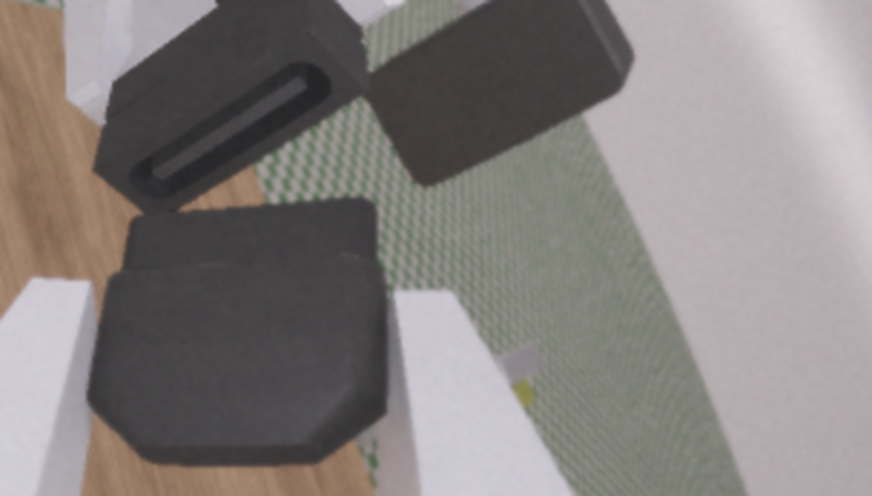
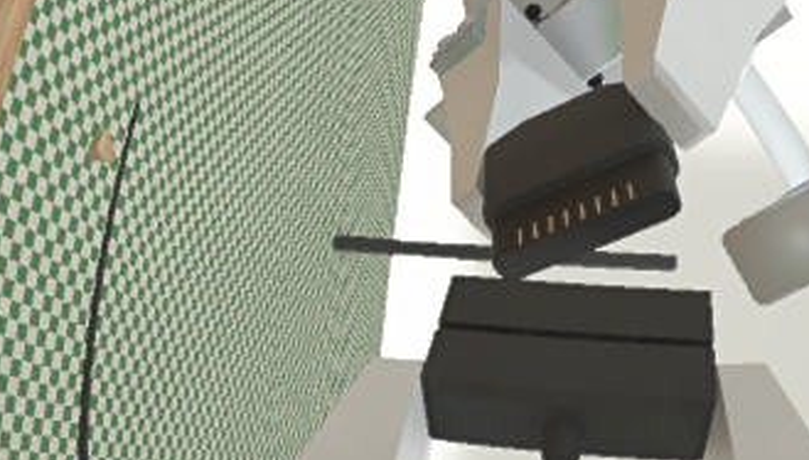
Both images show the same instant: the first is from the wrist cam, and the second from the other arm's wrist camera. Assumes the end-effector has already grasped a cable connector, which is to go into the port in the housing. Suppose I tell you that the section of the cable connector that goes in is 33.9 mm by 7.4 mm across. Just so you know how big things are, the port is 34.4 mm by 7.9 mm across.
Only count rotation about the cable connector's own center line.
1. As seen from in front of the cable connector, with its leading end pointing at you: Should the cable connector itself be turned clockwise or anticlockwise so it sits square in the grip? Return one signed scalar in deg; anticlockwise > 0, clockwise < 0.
14.8
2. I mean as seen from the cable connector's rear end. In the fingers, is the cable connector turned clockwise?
no
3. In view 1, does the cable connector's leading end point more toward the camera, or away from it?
away
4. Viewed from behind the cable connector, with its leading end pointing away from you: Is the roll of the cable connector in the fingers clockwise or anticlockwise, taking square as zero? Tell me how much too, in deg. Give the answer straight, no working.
anticlockwise, 14.8°
